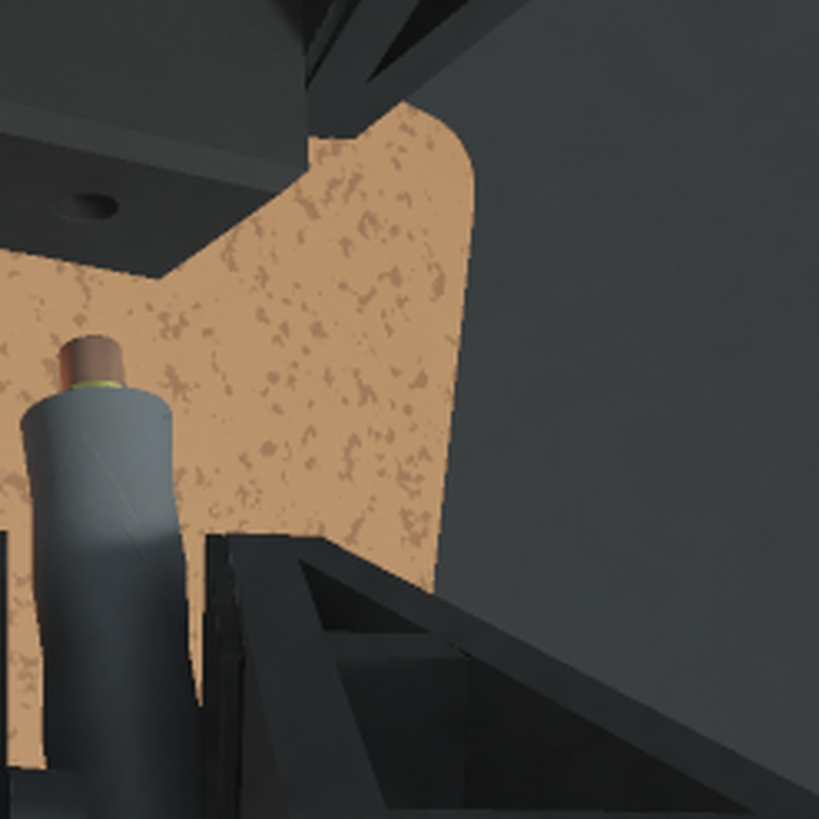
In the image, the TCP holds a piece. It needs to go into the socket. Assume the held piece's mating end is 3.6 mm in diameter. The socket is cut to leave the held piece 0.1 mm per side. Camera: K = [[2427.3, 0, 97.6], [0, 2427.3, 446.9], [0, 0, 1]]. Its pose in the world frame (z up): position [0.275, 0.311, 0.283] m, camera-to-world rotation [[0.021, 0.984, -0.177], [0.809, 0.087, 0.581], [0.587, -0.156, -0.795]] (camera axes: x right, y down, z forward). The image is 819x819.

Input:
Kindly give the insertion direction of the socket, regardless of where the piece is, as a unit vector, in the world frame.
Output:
[-0.99, 0.09, -0.12]
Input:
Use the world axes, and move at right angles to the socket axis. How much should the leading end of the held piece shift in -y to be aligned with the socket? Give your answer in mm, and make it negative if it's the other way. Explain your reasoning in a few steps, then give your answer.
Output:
Move right ≈ -0.1 mm, along [0.01, 0.81, 0.59]
Move away from the camera ≈ 3.5 mm, along [0.15, 0.58, -0.80]
y: -0.1 × 0.81 + 3.5 × 0.58 = 1.9 mm
Final answer: -1.9
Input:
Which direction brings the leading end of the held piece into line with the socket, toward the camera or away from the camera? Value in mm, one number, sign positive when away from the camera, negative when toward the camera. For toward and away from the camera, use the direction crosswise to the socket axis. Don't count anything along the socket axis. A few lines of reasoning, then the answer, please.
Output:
Tip at (90, 349), socket at (86, 208)
Gap along the axis ≈ 10.4 mm
Pushed straight in, it lands at (87, 183)
Its miss has a component of 24.9 px toward the camera
Scale that way ≈ 7.17 px/mm
Offset = 24.9 / 7.17 = 3.5 mm
Final answer: +3.5
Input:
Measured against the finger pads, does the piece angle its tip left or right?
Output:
Left
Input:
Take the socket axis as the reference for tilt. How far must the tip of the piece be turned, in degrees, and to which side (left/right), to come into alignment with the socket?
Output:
4 degrees, right
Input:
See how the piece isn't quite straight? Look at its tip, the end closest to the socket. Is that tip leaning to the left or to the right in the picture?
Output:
Left
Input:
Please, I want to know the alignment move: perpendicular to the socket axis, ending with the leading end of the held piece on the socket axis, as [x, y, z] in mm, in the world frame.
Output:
[0.5, 1.9, -2.8]
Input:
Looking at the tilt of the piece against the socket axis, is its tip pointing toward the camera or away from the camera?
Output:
Away
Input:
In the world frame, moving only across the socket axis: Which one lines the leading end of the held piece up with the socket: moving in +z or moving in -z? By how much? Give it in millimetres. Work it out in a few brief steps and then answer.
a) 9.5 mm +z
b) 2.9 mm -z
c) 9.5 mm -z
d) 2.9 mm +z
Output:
Move right ≈ -0.1 mm, along [0.01, 0.81, 0.59]
Move away from the camera ≈ 3.5 mm, along [0.15, 0.58, -0.80]
z: -0.1 × 0.59 + 3.5 × -0.8 = -2.9 mm
Final answer: b
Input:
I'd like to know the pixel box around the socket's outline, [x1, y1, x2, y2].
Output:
[53, 194, 118, 221]
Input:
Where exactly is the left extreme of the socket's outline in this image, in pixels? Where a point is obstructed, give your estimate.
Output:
(53, 208)
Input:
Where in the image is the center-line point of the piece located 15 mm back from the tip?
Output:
(110, 594)
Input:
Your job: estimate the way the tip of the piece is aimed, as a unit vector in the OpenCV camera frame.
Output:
[-0.08, -0.90, 0.43]
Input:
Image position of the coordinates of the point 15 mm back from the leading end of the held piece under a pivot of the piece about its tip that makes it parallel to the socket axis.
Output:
(93, 605)
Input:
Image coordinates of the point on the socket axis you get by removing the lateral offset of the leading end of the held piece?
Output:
(88, 371)
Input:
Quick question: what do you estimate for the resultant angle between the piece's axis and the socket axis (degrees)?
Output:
8
